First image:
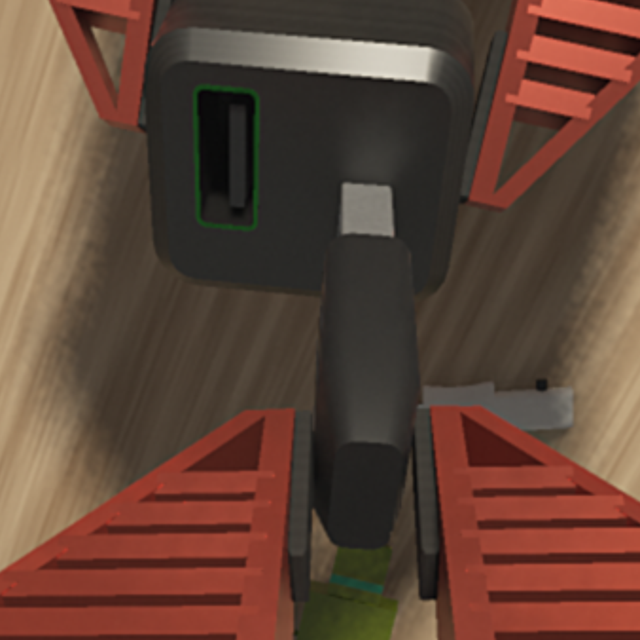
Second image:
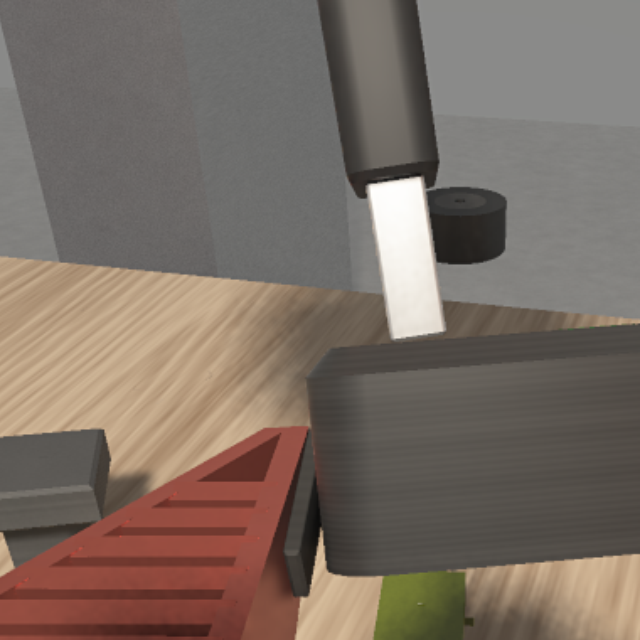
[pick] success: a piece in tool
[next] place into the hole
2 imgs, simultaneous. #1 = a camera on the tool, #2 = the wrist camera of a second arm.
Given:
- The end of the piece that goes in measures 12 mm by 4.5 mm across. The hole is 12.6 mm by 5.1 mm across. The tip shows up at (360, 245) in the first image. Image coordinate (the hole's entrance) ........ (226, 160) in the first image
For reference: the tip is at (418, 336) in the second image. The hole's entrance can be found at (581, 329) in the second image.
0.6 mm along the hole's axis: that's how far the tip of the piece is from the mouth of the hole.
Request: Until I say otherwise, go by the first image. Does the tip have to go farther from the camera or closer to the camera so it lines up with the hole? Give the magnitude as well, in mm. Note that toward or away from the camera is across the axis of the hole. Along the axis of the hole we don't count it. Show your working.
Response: The first image: tip at (360, 245), hole at (226, 160)
The second image: tip at (418, 336), hole at (581, 329)
Let g be the gap along the axis, d the offset away from the first image's camera, and s the offset to the right in the first image
s ≈ 13.7 mm
In the first image it looks 2.7 mm out along the axis: 0.47 g + 0.88 d - 0.12 s = 2.7
In the second image it looks 0.5 mm out along the axis: 1.0 g - 0.01 d = 0.5
Solving: g = 0.5 mm, d = 4.6 mm
Final answer: 4.6 mm closer
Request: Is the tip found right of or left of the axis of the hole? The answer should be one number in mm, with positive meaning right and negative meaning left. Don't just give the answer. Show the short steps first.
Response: Tip at (360, 245), hole at (226, 160)
Gap along the axis ≈ 0.6 mm
Pushed straight in, it lands at (360, 242)
Its miss has a component of 148.6 px right
Scale that way ≈ 10.82 px/mm
Offset = 148.6 / 10.82 = 13.7 mm
Final answer: 13.7
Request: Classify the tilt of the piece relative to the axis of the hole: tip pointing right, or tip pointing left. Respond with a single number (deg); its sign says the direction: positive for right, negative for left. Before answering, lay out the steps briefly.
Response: Tip at (360, 245)
30 mm back along its center line: (362, 437)
If it were straight, that would be at (332, 449)
The difference has a component of 25.3 px right
At about 13.09 px/mm, that's 25.3 / 13.09 = 1.9 mm
Its tail end leans asin(1.9 / 30) = 4° that way, so its tip points left
Final answer: -4
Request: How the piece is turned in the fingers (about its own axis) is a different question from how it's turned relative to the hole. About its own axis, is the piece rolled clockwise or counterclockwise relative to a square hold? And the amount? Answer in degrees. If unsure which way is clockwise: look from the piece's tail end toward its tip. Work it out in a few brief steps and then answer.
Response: Across its tip, its midline runs from (336, 243) to (384, 246)
Square in the fingers, that would run from (336, 245) to (384, 244)
So it's rolled about 6° clockwise
Final answer: 6° clockwise
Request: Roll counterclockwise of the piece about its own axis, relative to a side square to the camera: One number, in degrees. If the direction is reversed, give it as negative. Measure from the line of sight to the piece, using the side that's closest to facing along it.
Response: -6
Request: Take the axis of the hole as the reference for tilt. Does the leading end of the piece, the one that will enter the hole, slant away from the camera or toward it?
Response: away
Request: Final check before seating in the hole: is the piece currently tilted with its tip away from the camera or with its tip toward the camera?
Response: It is tilted with its tip 3° away from the camera.
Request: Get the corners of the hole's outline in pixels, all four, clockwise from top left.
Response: (196, 88), (255, 93), (253, 227), (200, 222)
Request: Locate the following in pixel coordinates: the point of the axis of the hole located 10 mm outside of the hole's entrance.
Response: (208, 216)
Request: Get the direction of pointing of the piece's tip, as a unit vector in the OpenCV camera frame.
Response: [0.03, -0.70, 0.71]
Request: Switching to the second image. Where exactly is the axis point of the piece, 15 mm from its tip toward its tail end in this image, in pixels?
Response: (389, 145)
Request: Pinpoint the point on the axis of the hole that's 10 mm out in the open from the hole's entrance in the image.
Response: (575, 194)
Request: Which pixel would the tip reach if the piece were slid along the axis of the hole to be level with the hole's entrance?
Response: (419, 342)
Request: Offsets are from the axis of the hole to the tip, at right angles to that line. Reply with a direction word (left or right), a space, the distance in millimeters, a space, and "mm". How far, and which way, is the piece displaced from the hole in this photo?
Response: left 13.4 mm
